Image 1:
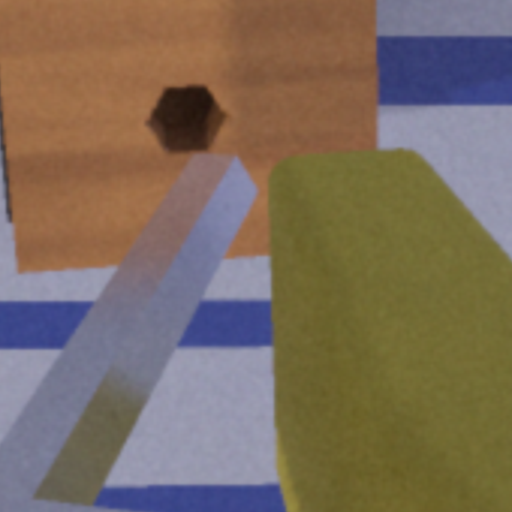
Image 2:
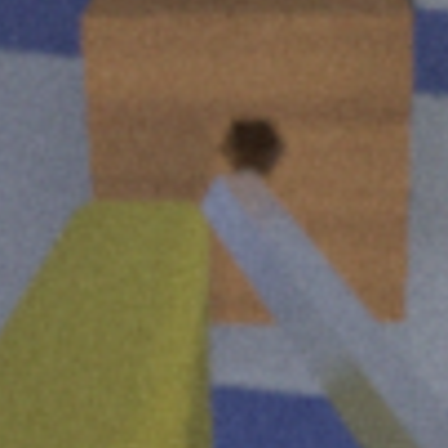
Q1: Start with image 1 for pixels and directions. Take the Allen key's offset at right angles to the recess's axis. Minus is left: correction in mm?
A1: -1 mm

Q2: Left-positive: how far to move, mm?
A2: 1 mm

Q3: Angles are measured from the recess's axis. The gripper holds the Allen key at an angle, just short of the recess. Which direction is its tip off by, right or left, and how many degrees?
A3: Right, 18 degrees

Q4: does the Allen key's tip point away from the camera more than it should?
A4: yes

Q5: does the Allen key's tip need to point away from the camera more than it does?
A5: no
